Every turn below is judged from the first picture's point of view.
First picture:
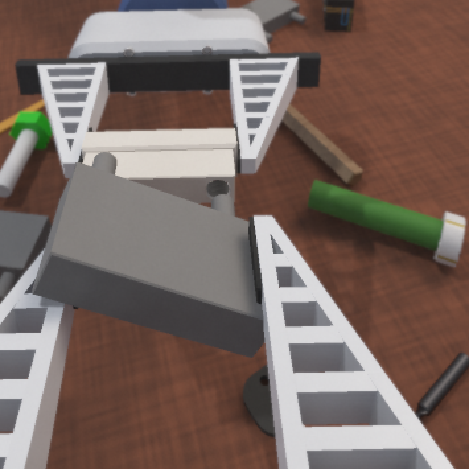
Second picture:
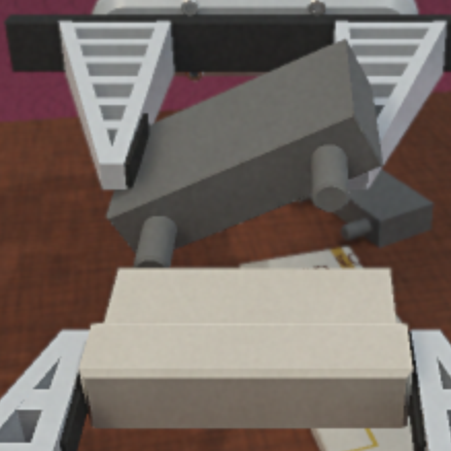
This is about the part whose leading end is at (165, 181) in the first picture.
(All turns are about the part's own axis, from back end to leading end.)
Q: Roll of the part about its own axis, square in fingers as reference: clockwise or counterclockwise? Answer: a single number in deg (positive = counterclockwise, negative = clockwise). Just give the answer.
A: -27
